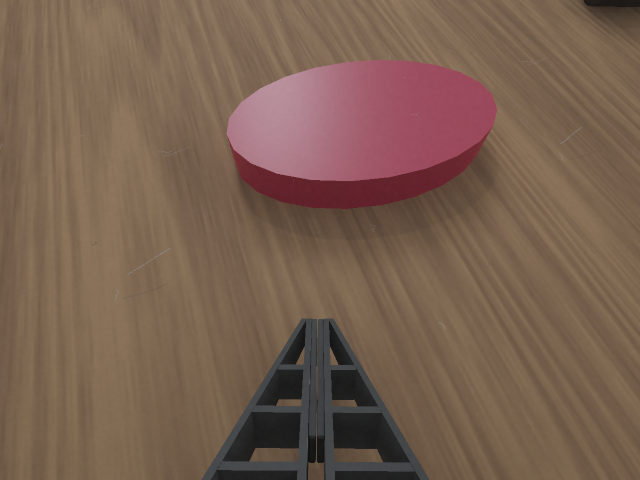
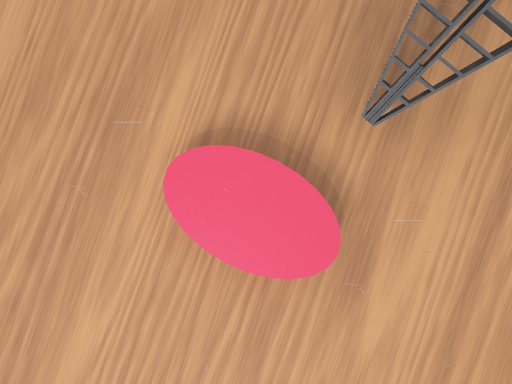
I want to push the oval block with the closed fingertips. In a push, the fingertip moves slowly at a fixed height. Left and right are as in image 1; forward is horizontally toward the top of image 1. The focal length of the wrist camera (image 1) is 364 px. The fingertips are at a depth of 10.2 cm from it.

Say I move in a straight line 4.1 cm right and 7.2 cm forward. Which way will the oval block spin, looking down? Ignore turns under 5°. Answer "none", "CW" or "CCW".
CCW
